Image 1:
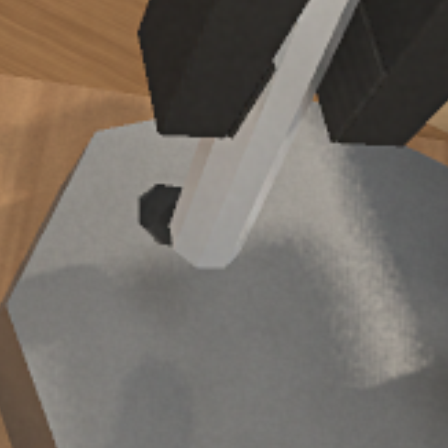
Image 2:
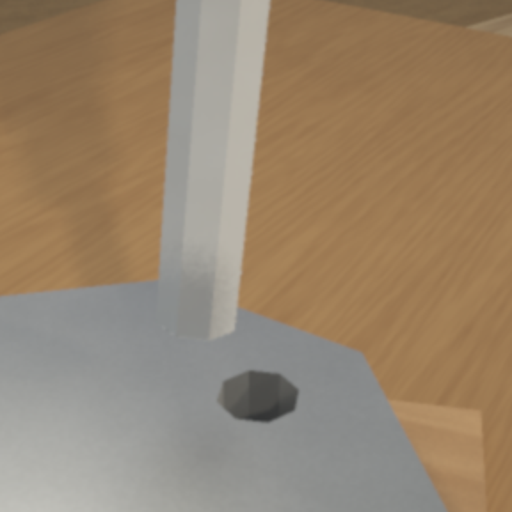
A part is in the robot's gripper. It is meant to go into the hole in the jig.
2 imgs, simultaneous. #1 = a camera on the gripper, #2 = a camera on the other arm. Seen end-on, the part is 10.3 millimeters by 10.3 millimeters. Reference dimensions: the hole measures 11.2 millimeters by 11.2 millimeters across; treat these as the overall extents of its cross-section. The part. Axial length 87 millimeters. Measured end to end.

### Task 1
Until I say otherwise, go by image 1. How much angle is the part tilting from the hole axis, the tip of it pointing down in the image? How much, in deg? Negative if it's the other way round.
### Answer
5.3
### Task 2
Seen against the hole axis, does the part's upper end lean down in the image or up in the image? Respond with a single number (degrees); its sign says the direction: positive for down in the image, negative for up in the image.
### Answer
-5.3
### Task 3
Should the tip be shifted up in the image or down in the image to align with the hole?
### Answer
Up
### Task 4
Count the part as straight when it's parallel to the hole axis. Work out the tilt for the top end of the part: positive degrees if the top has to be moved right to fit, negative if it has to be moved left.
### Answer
+7.2°
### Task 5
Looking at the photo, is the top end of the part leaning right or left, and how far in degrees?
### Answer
Left, 7.2°
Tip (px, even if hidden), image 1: (204, 239)
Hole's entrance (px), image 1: (171, 215)
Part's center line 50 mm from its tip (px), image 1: (267, 85)
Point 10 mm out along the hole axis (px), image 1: (189, 195)
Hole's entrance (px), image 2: (258, 395)
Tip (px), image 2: (196, 323)
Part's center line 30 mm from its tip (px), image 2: (215, 103)
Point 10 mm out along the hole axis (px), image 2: (259, 338)
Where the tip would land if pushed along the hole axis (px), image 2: (198, 394)
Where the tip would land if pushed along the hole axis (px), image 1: (180, 263)
